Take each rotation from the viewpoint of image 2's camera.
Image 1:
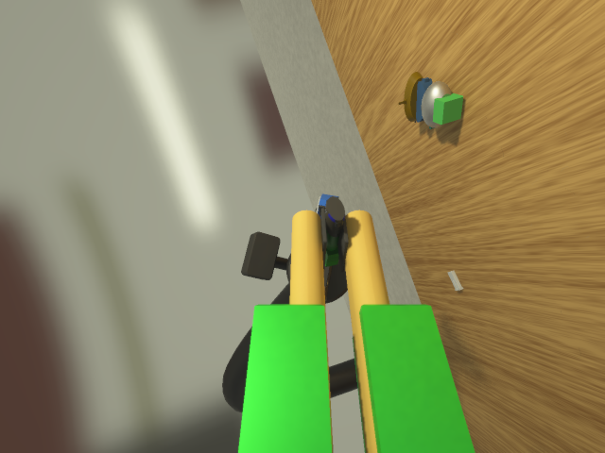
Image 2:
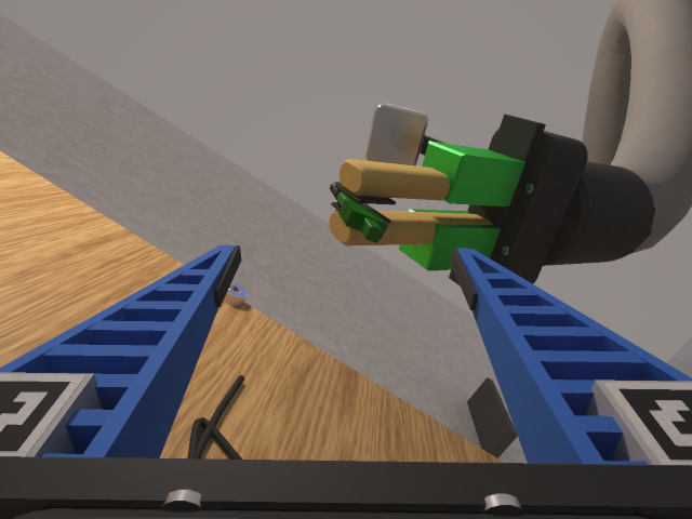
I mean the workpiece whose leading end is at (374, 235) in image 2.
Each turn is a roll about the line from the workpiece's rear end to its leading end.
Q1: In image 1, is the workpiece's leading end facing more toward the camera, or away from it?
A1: Away
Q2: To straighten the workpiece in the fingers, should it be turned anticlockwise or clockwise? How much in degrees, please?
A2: Anticlockwise, 14 degrees
